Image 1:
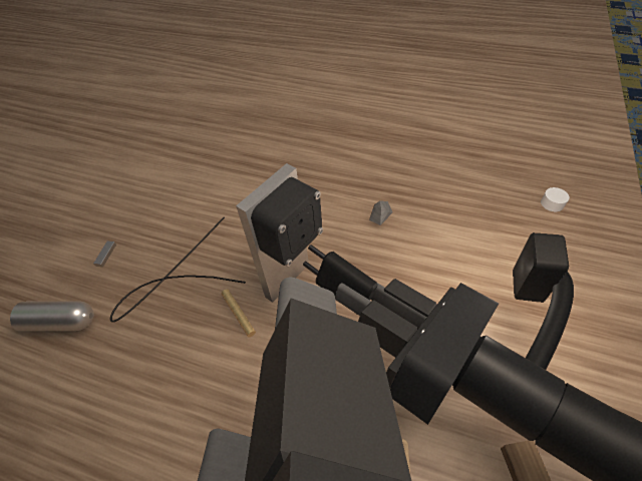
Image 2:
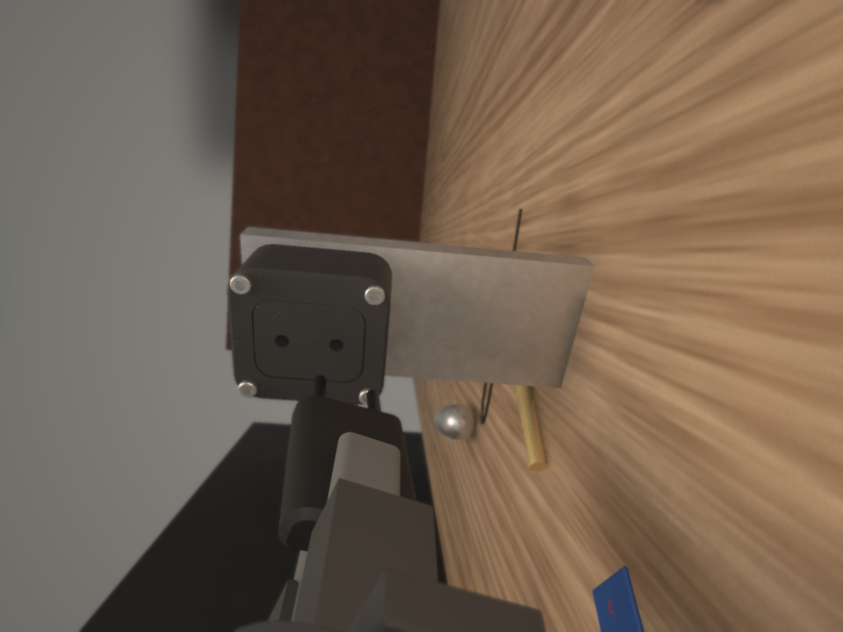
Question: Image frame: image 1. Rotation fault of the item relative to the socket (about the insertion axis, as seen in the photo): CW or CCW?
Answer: CW
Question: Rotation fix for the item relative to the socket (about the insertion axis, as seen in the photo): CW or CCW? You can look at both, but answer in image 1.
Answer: CCW
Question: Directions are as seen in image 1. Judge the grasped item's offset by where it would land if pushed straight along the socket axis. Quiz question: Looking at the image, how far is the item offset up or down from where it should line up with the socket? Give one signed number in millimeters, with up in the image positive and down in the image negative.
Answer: -15.2 mm
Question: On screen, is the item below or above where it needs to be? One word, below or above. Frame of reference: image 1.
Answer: below
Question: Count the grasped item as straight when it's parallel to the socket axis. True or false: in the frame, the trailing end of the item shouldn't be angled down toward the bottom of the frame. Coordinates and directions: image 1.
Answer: True
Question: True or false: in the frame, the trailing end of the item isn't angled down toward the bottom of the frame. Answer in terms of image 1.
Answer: False
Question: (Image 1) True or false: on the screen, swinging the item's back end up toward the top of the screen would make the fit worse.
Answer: False
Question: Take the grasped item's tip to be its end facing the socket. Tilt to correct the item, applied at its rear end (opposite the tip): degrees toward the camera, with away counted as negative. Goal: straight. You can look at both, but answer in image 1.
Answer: 6.4°
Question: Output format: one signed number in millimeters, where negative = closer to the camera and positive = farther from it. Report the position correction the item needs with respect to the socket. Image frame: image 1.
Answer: -8.4
